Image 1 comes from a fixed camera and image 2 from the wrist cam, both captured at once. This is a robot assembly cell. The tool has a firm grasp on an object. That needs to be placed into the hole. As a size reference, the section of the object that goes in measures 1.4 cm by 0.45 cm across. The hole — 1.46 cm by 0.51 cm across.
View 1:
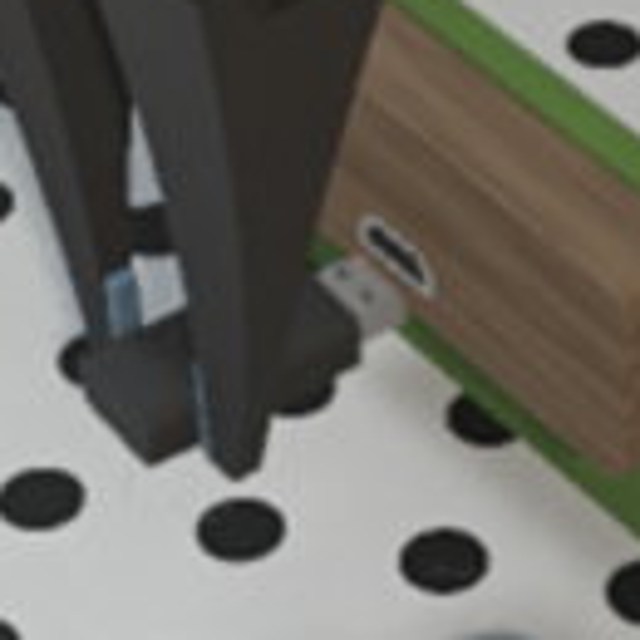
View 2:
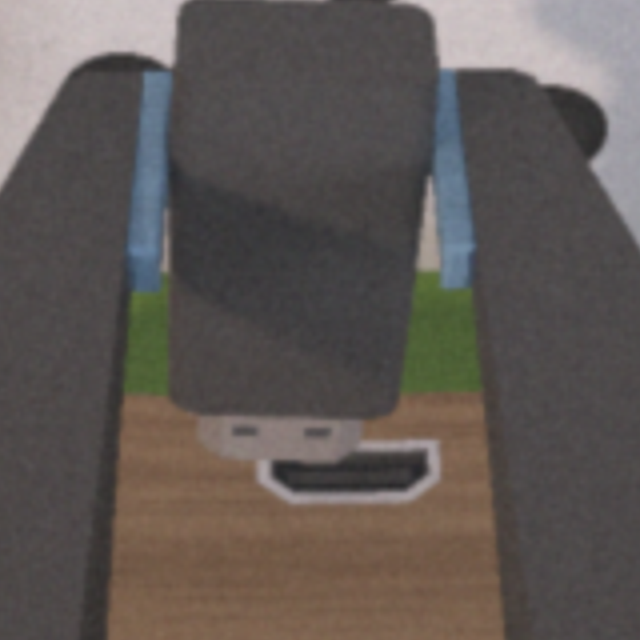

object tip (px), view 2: (279, 442)
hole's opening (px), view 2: (349, 472)
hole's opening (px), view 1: (395, 252)
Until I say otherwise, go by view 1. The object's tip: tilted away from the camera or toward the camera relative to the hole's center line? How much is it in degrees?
toward, 2°
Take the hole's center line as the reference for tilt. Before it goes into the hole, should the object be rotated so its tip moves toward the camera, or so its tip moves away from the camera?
It should be rotated so its tip moves away from the camera.
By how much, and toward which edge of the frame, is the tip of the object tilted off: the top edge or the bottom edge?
2° toward the bottom edge
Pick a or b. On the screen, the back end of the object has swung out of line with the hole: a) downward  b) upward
b
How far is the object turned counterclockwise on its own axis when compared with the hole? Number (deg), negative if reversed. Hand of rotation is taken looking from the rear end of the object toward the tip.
0
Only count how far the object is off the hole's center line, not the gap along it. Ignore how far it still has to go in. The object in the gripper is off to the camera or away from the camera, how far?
To the camera, 6.1 mm.
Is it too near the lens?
Yes
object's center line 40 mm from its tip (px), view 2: (303, 93)
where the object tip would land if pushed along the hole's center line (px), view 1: (421, 261)
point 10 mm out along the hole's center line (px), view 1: (342, 281)
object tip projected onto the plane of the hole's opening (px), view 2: (280, 495)
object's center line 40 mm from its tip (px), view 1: (144, 398)
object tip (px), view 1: (379, 284)
